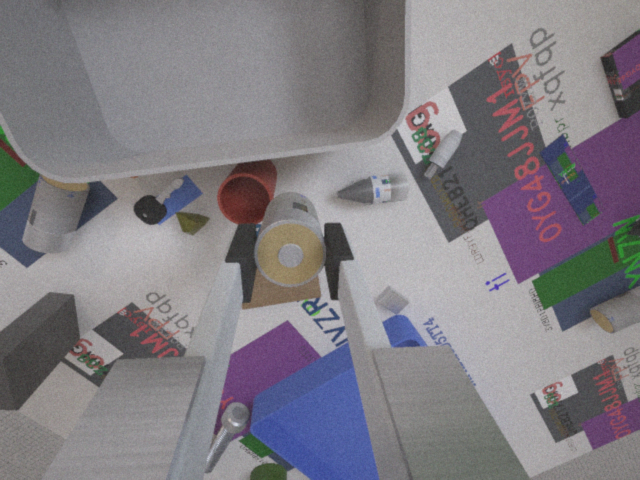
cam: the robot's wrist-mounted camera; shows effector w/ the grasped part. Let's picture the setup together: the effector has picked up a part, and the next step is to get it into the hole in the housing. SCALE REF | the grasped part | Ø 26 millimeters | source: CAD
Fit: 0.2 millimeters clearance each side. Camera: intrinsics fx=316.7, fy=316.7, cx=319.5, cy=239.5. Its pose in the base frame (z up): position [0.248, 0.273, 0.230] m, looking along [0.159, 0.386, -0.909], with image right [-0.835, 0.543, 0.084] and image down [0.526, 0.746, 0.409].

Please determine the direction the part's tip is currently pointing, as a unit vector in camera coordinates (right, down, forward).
[-0.08, -0.34, 0.94]

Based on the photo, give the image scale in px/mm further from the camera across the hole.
1.8

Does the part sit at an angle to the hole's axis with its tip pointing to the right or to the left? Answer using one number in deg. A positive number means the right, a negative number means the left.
+1.3

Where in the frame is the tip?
(291, 217)

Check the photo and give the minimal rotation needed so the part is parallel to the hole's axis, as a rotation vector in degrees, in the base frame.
[-4, 2, 0]

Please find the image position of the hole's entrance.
(245, 200)

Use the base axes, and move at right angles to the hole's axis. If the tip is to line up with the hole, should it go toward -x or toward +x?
+x

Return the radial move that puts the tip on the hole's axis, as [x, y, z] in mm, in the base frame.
[18.3, -17.0, 0.0]

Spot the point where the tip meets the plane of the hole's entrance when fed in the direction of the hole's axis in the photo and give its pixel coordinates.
(291, 207)

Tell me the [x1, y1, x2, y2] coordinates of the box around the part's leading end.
[265, 191, 316, 241]

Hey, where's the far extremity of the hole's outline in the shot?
(241, 222)

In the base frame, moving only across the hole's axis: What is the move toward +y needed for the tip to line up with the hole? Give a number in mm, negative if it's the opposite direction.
-17.0

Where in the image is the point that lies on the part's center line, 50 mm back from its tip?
(290, 254)

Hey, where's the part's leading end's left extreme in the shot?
(265, 211)

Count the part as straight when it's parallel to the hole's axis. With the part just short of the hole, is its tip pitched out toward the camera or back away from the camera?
Back away from the camera

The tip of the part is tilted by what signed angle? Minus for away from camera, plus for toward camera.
-4.3°

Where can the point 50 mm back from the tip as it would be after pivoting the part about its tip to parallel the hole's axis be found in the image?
(291, 264)

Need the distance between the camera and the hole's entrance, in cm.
17.8 cm
